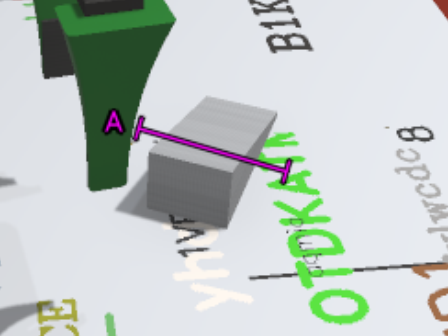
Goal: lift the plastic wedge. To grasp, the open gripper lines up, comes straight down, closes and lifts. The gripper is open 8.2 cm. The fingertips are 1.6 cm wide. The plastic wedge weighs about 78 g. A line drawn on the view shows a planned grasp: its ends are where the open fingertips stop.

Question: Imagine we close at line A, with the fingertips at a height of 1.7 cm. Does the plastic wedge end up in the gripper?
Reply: Yes.
